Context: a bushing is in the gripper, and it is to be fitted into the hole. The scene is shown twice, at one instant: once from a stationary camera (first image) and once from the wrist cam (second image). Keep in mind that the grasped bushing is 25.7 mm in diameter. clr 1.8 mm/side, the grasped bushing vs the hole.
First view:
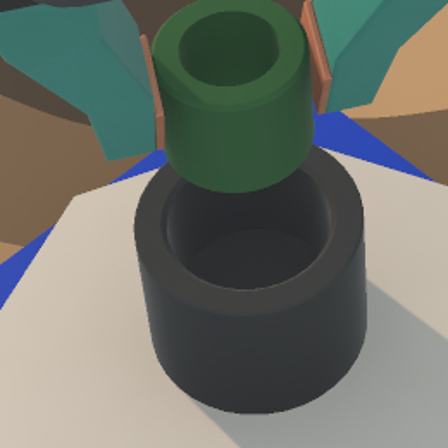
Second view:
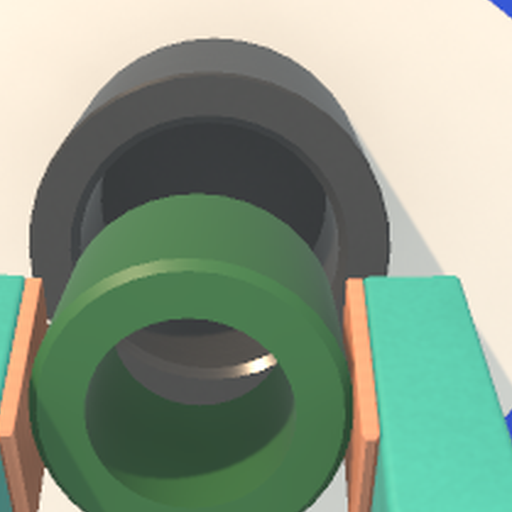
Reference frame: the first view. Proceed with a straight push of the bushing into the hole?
Yes. It's lined up and straight, so slide it straight in.
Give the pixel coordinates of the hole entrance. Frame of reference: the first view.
x=248, y=217
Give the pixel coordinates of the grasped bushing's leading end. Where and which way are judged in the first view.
x=238, y=132
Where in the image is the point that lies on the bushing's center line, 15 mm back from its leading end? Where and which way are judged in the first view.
x=231, y=72
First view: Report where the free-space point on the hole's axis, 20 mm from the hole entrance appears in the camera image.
x=241, y=144
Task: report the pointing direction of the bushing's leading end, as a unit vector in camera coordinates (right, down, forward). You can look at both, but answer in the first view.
[0.05, 0.74, 0.67]
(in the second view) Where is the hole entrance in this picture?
x=208, y=251
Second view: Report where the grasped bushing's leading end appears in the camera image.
x=199, y=325
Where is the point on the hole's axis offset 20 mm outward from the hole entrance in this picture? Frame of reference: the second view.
x=203, y=311
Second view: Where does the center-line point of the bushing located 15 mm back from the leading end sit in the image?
x=192, y=387
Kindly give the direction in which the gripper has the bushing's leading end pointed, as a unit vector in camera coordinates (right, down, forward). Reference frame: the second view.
[0.00, -0.13, 0.99]
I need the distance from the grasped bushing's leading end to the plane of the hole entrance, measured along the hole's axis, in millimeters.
23.5 mm
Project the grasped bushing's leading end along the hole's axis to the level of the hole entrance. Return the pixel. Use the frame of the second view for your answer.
x=205, y=253
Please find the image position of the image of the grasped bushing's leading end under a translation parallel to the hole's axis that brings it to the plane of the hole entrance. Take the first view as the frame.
x=247, y=219
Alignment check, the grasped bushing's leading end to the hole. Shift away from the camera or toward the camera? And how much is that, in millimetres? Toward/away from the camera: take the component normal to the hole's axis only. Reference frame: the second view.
toward, 0.3 mm
